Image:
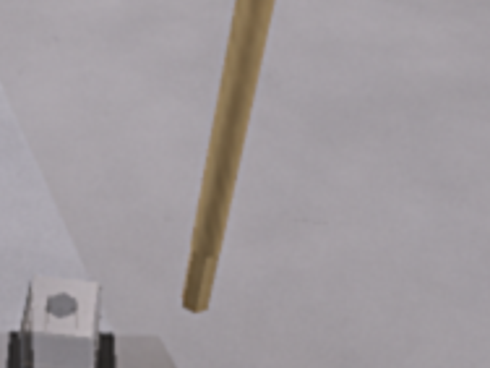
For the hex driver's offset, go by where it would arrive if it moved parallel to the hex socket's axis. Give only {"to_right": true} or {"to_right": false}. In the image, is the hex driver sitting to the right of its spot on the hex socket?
{"to_right": true}
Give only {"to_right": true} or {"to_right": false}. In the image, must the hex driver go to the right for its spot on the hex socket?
{"to_right": false}
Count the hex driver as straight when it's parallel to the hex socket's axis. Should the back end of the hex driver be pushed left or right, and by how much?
Left, 2°
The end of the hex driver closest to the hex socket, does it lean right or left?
It leans left.
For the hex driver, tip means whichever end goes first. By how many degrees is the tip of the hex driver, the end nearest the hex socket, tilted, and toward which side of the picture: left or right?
2° to the left
